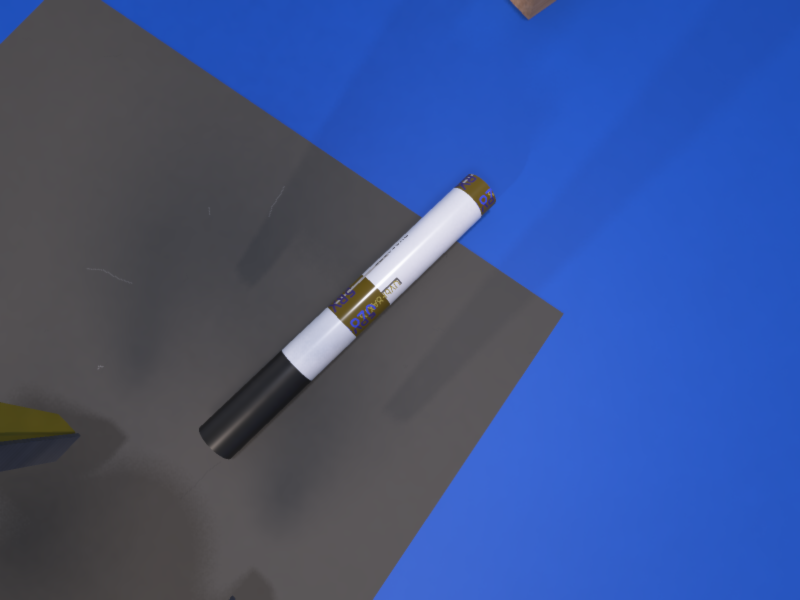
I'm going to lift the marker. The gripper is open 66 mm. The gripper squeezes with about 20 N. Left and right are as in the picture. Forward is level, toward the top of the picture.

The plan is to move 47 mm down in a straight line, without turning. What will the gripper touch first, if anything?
The table
